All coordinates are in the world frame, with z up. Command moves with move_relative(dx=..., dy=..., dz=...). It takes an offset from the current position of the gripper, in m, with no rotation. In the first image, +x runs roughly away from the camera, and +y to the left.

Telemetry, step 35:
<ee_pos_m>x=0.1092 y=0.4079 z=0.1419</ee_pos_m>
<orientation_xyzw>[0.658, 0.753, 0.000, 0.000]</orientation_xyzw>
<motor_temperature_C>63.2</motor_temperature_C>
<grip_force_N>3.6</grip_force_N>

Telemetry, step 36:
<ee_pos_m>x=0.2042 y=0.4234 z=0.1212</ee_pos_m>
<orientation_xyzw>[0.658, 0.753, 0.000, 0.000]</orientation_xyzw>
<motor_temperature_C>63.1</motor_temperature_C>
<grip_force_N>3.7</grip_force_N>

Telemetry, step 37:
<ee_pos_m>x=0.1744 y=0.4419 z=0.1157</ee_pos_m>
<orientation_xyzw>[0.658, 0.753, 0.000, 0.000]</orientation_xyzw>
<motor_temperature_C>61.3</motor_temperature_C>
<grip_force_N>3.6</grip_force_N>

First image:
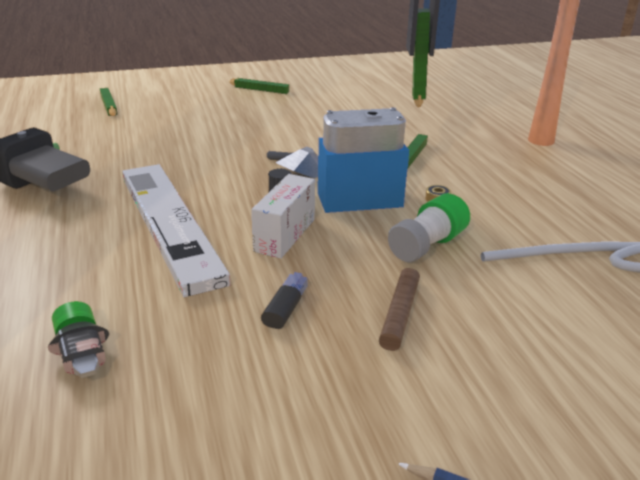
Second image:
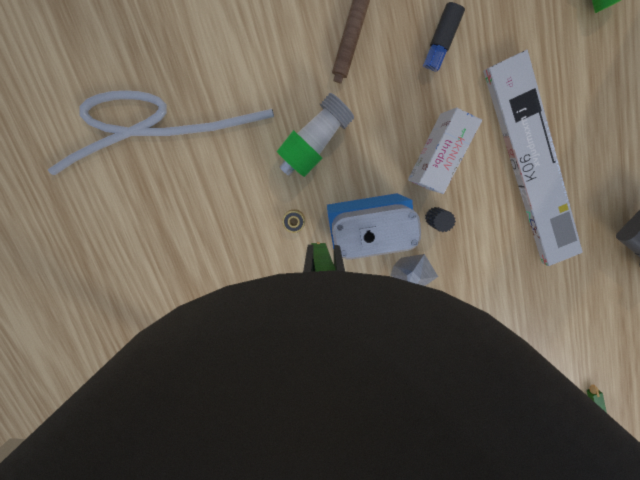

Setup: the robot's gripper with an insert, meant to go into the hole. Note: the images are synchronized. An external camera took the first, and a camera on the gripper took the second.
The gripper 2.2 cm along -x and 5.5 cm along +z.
move_relative(dx=-0.0220, dy=0.0000, dz=0.0550)
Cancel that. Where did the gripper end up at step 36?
x=0.2042 y=0.4234 z=0.1212
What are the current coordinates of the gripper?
x=0.1744 y=0.4419 z=0.1157
